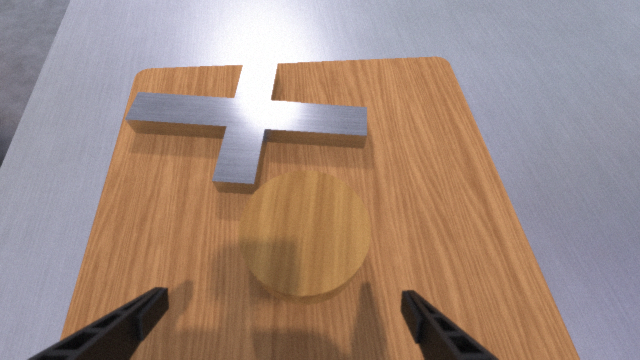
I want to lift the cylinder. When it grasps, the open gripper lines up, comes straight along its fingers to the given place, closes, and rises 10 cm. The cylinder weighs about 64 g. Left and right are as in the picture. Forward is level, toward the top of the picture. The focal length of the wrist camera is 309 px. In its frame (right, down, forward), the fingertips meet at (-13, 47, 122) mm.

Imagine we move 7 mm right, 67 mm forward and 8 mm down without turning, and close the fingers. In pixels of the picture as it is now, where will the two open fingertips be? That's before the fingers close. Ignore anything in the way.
(221, 164) and (394, 167)

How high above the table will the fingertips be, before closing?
43 mm

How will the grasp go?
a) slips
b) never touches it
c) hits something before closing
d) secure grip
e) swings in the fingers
b
